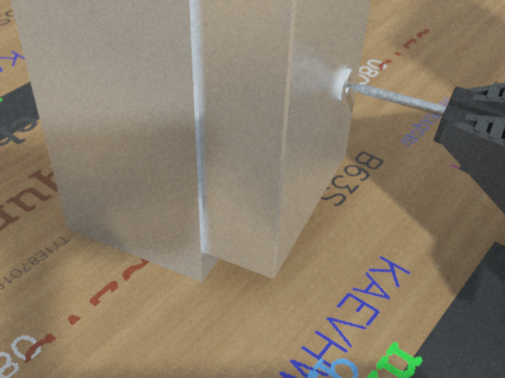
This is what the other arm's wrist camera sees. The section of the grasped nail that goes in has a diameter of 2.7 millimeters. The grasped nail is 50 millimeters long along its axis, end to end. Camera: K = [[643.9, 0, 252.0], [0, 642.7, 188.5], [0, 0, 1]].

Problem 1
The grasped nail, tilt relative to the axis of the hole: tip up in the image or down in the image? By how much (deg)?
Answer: 0°

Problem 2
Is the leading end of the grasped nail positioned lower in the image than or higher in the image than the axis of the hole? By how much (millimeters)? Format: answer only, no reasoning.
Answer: higher, 0.1 mm
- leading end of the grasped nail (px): (348, 85)
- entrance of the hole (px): (348, 85)
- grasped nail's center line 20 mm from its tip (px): (422, 105)
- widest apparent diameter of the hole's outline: 11 px
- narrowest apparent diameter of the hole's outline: 2 px
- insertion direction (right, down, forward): [-0.90, -0.31, 0.30]
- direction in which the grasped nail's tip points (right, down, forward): [-0.91, -0.31, 0.29]
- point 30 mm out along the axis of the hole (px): (460, 116)

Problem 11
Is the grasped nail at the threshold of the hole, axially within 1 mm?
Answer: yes
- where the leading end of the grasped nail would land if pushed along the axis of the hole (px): (348, 85)
